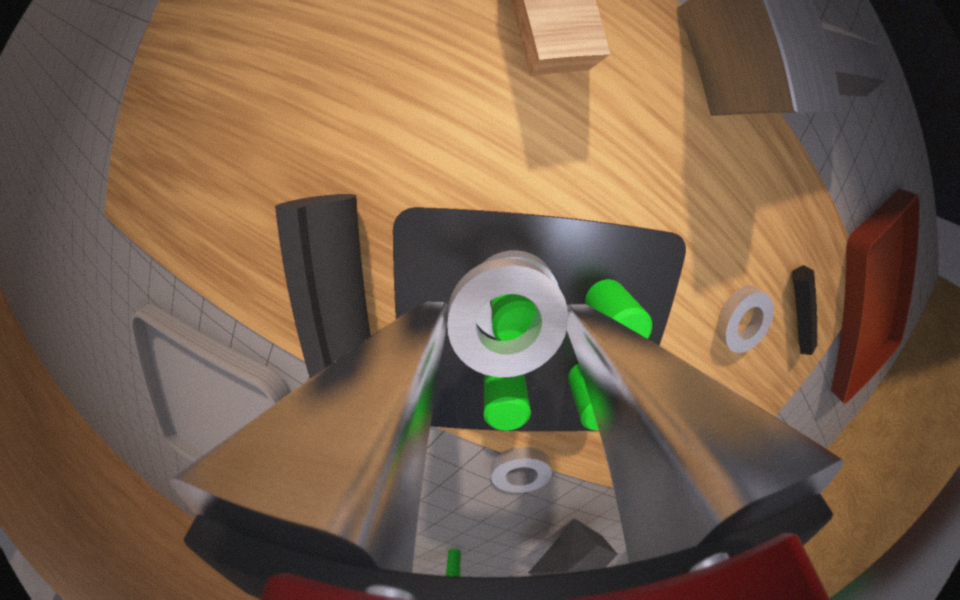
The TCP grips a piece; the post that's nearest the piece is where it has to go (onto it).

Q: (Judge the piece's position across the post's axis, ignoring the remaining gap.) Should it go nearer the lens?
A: No
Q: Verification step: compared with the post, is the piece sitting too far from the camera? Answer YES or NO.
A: NO
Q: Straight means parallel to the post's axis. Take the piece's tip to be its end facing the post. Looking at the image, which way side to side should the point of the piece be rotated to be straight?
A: Right
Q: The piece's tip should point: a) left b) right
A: b
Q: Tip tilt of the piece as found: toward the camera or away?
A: As found, the tip is tilted 3° away from the camera.
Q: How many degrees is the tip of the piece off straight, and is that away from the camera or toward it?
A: 3°, away from the camera
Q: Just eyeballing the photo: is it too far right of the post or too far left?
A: It's too far left.
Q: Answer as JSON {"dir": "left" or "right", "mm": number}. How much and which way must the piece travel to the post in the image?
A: {"dir": "right", "mm": 4.6}
